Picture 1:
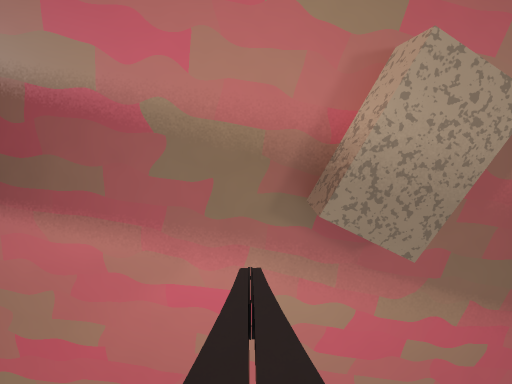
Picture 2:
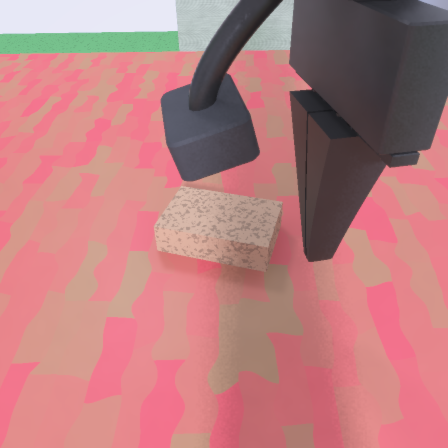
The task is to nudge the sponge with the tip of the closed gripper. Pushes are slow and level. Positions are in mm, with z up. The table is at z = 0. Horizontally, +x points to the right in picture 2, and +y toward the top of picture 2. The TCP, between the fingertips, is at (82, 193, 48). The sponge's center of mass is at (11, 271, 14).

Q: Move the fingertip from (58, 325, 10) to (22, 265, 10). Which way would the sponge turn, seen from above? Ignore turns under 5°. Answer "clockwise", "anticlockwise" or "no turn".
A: clockwise
